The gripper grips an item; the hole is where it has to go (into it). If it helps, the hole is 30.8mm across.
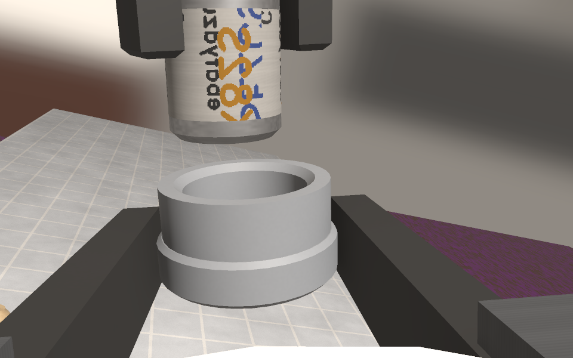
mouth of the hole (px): x=244, y=178
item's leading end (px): x=226, y=134
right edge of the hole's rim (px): x=306, y=174
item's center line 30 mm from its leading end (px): x=221, y=11
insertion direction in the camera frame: [0.03, 0.96, 0.26]
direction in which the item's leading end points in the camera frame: [0.01, 0.96, 0.27]
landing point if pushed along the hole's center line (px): x=228, y=172
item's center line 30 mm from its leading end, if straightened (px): x=218, y=11
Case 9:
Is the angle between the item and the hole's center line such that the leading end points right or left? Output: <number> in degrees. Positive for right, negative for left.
-1.3
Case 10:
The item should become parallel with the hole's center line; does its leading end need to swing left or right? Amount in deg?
right, 1.3°
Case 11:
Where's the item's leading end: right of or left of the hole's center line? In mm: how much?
left, 4 mm
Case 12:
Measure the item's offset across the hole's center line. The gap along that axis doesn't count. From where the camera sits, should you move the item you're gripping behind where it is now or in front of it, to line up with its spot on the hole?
In front
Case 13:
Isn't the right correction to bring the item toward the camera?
Yes
